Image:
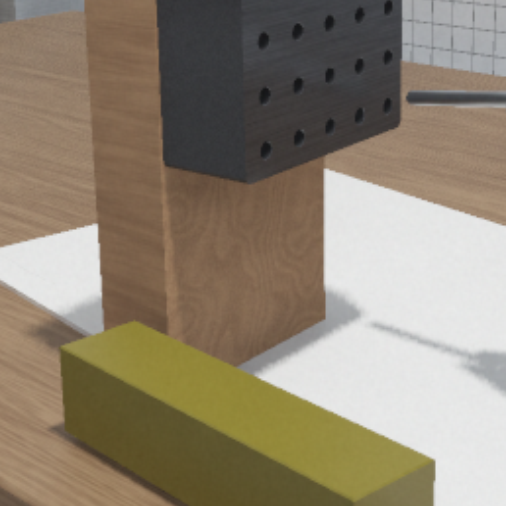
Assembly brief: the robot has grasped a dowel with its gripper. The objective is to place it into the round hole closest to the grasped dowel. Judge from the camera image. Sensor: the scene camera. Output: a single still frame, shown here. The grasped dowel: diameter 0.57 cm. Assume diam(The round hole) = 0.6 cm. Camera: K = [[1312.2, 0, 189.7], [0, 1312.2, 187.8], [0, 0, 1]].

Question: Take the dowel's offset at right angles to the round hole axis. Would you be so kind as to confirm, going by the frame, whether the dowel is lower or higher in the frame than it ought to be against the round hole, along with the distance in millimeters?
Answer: Higher, 4 mm
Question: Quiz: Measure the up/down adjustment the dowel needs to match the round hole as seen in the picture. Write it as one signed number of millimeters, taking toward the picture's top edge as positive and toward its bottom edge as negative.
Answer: -4 mm
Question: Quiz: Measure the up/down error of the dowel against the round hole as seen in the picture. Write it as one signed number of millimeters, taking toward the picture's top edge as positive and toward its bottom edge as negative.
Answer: +4 mm
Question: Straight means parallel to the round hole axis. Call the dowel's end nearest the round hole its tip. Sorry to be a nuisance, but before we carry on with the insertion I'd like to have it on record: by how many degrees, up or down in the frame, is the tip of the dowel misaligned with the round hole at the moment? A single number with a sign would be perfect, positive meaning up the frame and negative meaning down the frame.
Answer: -5.5°
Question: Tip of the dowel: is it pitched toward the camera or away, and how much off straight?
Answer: Away, 8.5°
